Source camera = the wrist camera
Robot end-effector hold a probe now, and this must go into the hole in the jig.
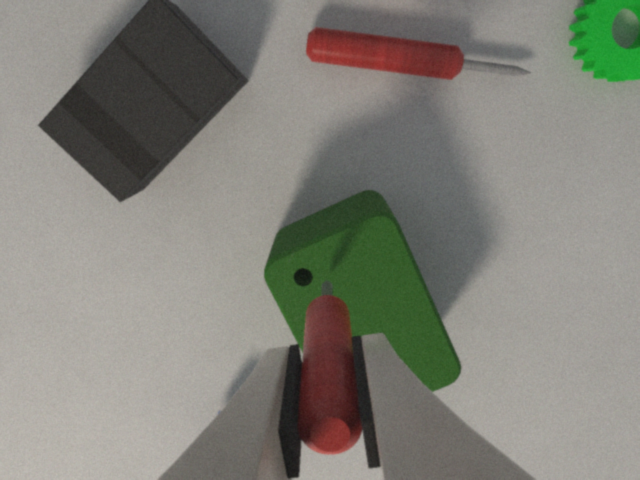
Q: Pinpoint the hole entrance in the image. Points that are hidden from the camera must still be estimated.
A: (303, 277)
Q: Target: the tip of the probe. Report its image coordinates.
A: (326, 280)
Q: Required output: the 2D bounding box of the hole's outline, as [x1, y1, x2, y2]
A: [293, 268, 312, 286]
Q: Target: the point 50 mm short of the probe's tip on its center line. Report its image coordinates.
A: (328, 375)
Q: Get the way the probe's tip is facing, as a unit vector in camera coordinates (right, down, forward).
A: [0.01, -0.25, 0.97]
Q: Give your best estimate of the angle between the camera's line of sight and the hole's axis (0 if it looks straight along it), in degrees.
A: 19.5°
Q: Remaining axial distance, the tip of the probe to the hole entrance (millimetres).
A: 2.0 mm
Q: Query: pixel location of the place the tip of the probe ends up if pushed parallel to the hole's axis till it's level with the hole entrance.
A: (326, 278)
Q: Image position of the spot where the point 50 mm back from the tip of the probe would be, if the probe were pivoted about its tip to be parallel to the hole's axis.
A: (328, 375)
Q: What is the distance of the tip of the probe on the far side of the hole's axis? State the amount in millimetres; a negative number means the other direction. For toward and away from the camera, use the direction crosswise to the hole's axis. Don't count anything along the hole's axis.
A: 0.0
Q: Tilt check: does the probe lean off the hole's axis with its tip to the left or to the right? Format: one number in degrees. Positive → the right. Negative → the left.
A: 0.0
